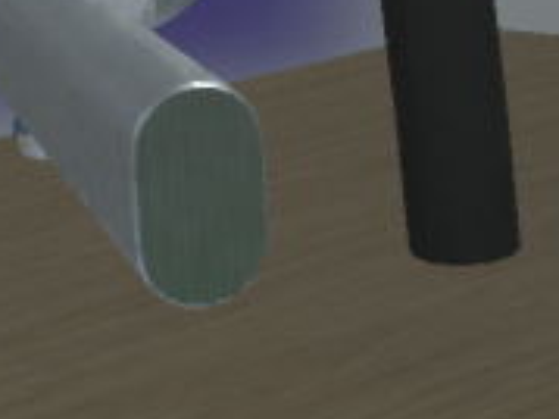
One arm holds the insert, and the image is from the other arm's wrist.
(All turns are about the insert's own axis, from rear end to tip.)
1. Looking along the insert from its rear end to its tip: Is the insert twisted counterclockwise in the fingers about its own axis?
Yes

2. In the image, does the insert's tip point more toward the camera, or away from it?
Toward

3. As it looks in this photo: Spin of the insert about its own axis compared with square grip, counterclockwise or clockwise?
Clockwise

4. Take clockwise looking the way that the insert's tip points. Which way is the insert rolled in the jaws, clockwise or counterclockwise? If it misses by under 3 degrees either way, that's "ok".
ok

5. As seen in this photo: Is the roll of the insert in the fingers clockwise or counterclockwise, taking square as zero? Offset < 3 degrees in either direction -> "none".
none
